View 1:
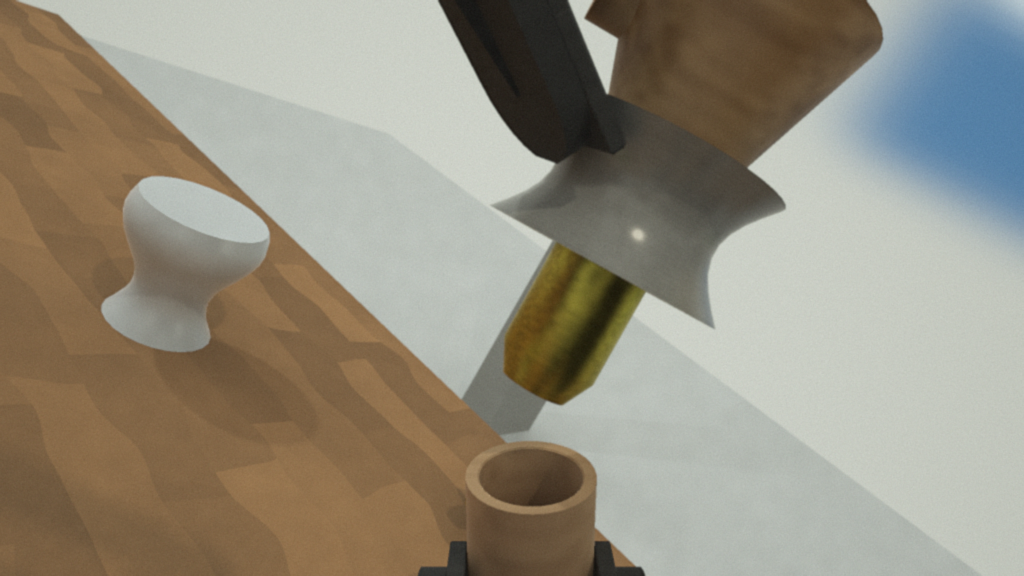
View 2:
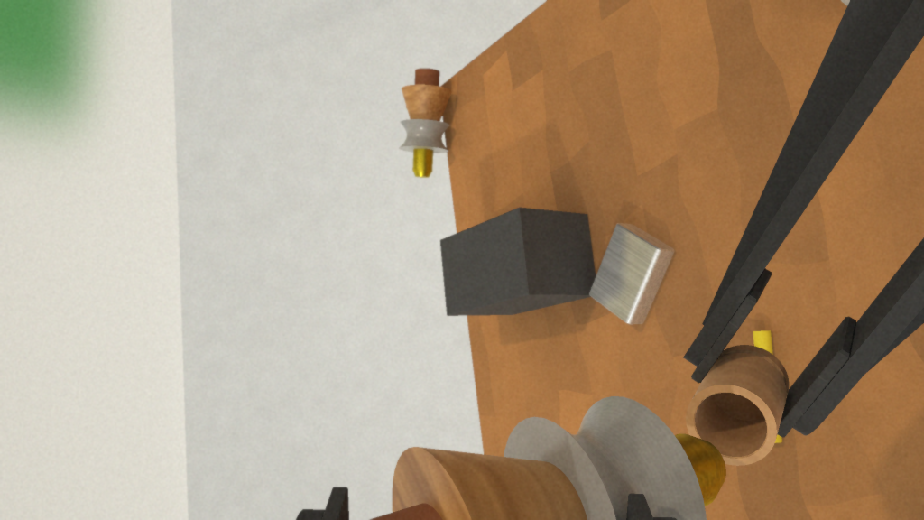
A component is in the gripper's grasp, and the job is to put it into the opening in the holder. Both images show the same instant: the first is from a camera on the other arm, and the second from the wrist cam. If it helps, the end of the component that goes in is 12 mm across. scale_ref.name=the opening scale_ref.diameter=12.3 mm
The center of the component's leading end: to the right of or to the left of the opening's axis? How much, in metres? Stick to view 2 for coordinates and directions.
left, 0.0010 m
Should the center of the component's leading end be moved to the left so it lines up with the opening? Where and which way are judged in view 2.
no
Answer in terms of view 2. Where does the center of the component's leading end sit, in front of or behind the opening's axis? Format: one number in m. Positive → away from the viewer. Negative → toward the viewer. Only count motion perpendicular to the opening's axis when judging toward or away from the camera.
0.0037
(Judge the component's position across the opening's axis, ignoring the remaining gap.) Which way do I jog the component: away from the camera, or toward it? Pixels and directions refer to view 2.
toward
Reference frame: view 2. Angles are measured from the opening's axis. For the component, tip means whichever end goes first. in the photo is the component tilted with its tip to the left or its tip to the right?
right
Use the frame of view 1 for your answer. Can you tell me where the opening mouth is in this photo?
(531, 474)
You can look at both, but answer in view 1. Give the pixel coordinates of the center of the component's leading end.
(533, 387)
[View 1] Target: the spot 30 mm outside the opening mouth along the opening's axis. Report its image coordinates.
(533, 227)
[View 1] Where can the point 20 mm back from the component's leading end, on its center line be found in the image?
(616, 238)
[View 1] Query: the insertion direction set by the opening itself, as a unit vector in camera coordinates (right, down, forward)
[0.00, 0.94, 0.33]
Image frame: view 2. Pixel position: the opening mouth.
(729, 425)
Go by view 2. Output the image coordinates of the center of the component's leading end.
(707, 463)
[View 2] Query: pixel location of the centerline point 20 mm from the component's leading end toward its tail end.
(616, 495)
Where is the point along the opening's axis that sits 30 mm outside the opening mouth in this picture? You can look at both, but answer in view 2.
(695, 511)
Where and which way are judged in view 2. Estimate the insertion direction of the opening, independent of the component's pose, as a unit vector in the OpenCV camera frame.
[0.48, -0.22, 0.85]
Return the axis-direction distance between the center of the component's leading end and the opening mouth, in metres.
0.0095 m
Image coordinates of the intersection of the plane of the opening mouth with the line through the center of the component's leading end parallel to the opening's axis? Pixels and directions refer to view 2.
(717, 439)
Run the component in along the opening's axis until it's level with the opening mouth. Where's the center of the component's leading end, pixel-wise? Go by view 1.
(532, 457)
